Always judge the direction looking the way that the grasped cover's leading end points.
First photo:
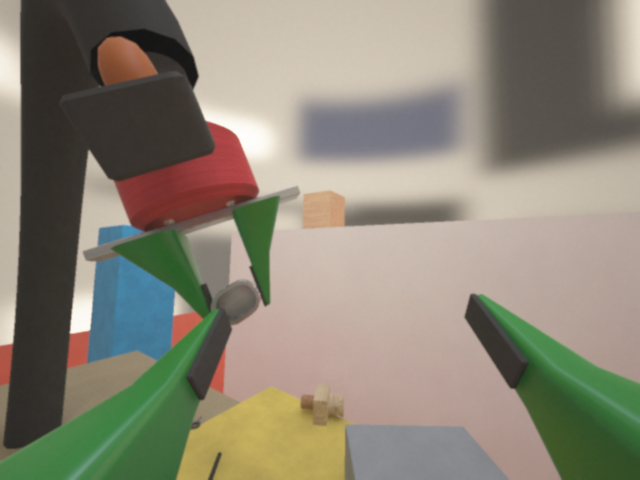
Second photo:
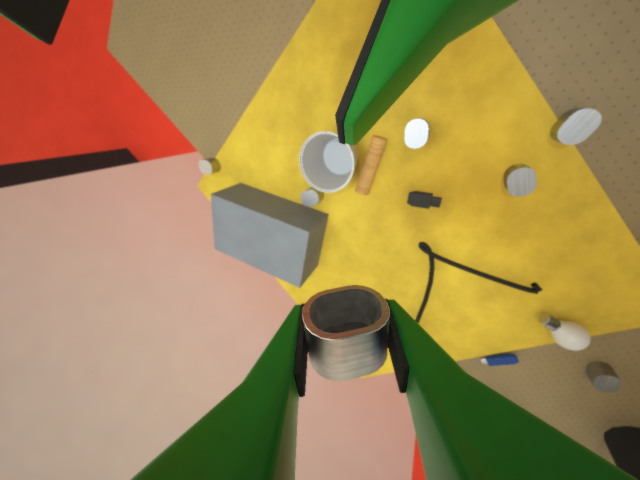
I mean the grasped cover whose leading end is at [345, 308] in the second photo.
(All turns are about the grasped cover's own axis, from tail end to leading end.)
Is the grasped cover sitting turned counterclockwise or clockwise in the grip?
clockwise
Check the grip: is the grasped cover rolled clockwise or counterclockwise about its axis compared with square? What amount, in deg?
clockwise, 12 degrees
